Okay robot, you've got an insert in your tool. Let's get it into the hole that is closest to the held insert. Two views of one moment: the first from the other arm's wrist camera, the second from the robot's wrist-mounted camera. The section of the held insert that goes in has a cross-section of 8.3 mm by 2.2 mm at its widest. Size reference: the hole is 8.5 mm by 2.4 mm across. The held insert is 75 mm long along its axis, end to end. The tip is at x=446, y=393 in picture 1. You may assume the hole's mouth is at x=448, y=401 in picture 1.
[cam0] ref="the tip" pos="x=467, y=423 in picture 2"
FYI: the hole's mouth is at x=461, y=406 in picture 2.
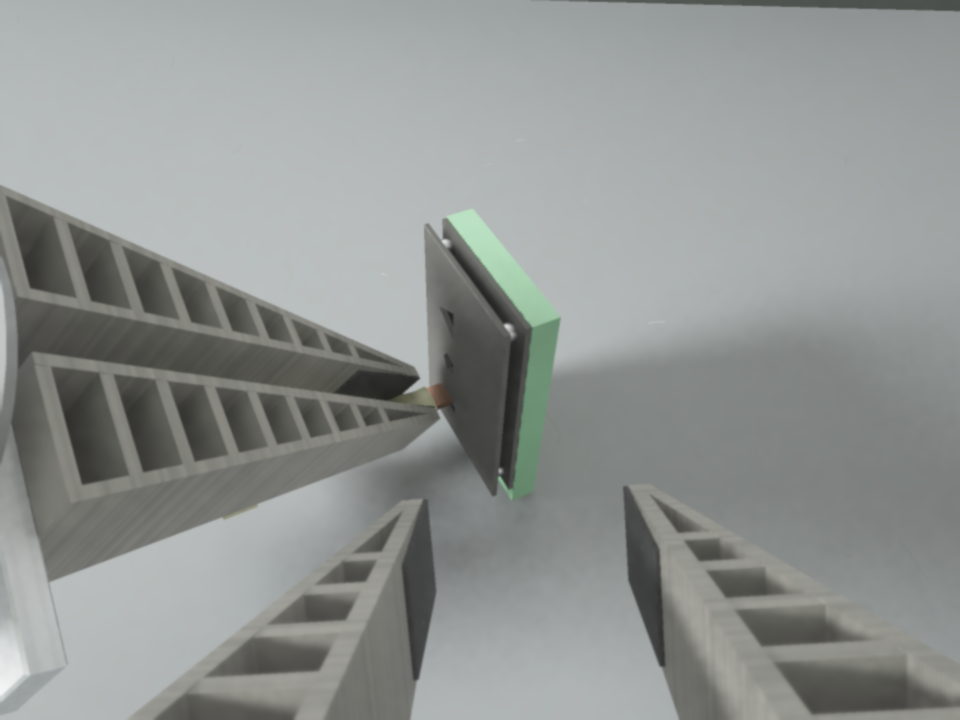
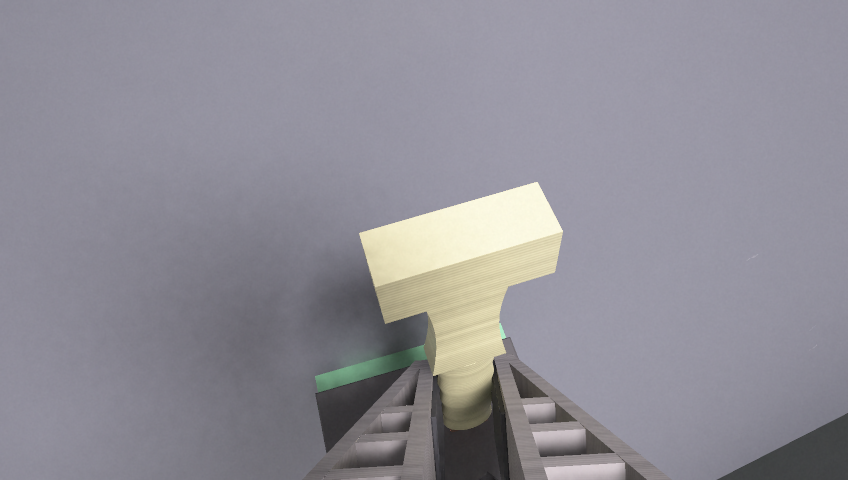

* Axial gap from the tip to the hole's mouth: 0.6 mm
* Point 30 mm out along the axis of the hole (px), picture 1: x=361, y=434
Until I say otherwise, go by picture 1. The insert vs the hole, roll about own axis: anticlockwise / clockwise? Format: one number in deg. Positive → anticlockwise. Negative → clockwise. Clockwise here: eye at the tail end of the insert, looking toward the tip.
1
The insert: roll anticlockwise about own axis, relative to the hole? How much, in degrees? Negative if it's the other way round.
1
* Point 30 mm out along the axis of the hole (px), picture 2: x=456, y=352
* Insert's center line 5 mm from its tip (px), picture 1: x=432, y=398
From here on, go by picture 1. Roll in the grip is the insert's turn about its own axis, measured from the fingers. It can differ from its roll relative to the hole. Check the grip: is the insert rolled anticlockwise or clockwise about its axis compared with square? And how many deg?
15° anticlockwise
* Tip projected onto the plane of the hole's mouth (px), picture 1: x=448, y=392
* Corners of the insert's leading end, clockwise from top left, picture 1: x=442, y=383, x=451, y=399, x=451, y=402, x=442, y=387
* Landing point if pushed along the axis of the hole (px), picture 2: x=467, y=423
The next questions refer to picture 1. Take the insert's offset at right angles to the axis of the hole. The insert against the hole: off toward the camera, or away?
toward the camera
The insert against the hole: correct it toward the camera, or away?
away
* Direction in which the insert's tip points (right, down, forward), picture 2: [0.07, 0.55, 0.83]
